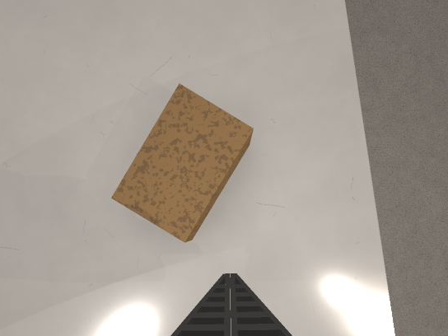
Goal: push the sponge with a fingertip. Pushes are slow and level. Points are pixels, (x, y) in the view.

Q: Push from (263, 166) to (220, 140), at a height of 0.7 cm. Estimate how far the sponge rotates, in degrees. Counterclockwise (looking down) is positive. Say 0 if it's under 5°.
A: 23
